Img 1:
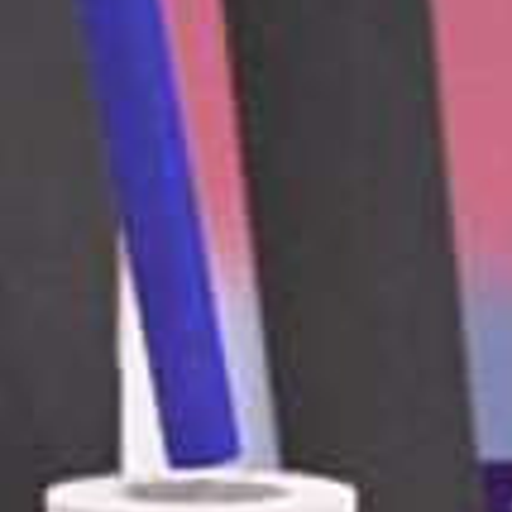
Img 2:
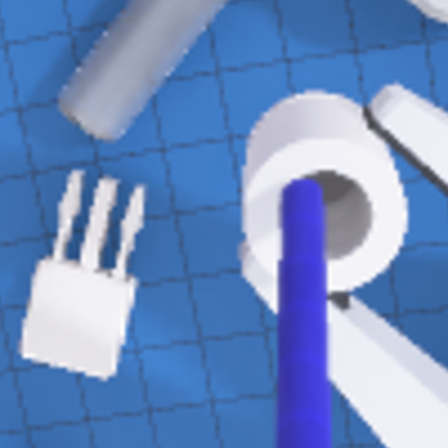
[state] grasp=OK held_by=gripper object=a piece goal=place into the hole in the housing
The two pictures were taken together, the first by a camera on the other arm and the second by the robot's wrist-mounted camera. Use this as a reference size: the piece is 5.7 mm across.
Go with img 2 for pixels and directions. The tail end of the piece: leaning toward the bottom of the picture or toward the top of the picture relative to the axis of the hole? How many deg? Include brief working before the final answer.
Tip at (301, 197)
50 mm back along its center line: (303, 409)
If it were straight, that would be at (313, 319)
The difference has a component of 93.7 px toward the bottom of the picture
At about 9.09 px/mm, that's 93.7 / 9.09 = 10.3 mm
Its tail end leans asin(10.3 / 50) = 12° that way, so its tip points toward the top of the picture
Answer: 12 degrees down
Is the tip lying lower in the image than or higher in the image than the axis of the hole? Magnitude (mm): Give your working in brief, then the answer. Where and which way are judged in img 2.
Tip at (301, 197), hole at (325, 216)
Gap along the axis ≈ 1.7 mm
Pushed straight in, it lands at (301, 194)
Its miss has a component of 21.8 px toward the top of the picture
Scale that way ≈ 7.19 px/mm
Offset = 21.8 / 7.19 = 3.0 mm
Answer: 3.0 mm higher
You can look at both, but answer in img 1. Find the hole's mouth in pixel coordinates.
(201, 491)
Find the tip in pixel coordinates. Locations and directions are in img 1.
(204, 460)
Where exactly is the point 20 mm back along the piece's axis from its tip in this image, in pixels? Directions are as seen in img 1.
(154, 192)
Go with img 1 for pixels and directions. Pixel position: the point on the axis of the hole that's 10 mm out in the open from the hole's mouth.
(200, 350)
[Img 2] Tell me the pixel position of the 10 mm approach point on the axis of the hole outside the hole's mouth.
(328, 236)
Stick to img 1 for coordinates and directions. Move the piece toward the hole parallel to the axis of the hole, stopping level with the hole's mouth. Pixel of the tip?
(204, 483)
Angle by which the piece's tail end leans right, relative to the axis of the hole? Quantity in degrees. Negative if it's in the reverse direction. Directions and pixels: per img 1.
-10
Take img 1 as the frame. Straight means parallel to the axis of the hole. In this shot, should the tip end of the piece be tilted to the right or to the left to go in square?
It should be tilted to the left.
